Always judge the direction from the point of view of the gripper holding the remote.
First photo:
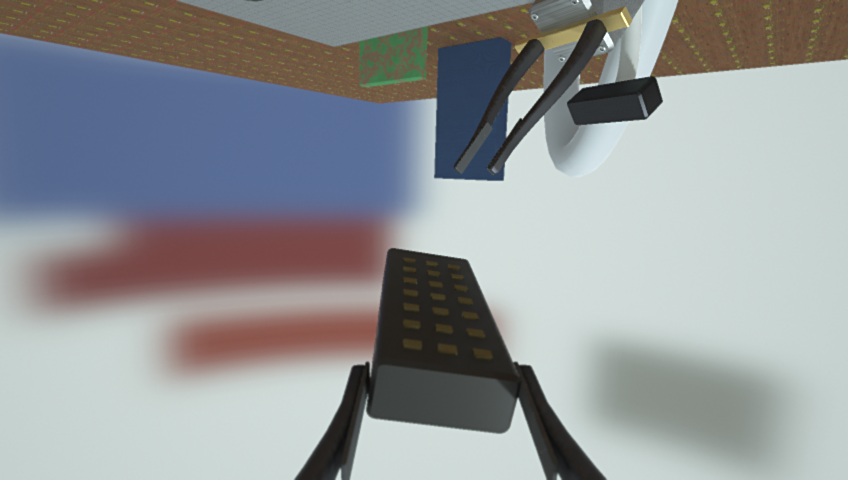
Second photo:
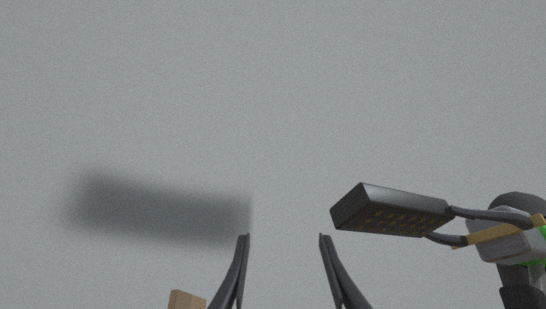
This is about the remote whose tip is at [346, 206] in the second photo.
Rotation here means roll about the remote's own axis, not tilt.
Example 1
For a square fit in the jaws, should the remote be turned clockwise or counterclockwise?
Counterclockwise
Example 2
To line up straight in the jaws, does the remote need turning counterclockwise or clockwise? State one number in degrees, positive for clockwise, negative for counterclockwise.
-10
